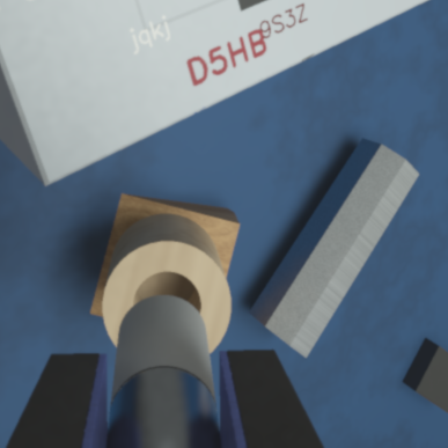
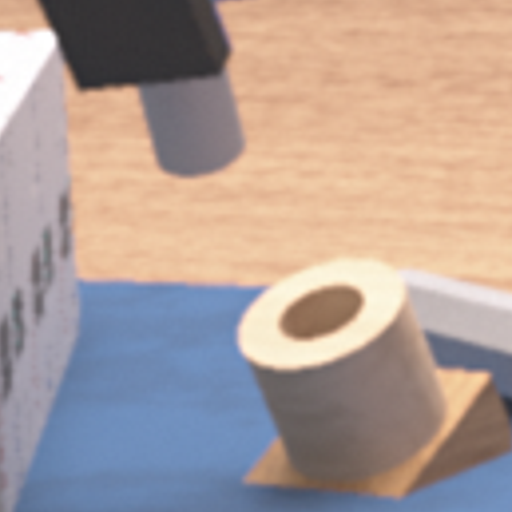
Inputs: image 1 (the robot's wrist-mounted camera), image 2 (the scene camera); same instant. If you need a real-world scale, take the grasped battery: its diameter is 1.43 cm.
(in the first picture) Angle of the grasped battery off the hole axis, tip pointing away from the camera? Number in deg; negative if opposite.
-8

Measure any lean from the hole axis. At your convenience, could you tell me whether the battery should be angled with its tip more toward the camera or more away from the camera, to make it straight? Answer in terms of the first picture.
Away

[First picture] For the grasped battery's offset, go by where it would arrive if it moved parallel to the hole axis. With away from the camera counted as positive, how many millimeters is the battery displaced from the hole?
-9 mm

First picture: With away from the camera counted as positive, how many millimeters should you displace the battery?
9 mm

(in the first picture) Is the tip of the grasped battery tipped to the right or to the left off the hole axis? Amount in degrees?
right, 1 degree
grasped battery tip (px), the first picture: x=162, y=335
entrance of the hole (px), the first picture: x=167, y=306
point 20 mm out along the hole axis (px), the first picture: x=169, y=349
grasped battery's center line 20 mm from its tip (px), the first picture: x=163, y=422
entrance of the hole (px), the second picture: x=321, y=312
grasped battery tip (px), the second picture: x=201, y=153
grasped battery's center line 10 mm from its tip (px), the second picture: x=187, y=100
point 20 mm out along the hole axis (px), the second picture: x=281, y=212
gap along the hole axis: 34 mm
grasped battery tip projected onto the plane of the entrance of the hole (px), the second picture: x=270, y=322
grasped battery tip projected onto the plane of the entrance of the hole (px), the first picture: x=160, y=266

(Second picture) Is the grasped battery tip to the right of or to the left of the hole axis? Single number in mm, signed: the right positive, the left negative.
-8

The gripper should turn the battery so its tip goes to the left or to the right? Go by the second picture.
So the tip goes to the right.

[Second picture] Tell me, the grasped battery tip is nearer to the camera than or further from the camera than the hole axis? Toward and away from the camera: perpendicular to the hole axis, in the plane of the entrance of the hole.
further

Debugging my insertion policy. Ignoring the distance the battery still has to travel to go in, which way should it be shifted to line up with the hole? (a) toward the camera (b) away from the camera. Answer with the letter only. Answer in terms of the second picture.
a

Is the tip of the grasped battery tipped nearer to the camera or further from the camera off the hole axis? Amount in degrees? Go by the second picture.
further, 4 degrees

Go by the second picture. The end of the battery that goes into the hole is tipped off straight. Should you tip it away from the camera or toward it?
toward
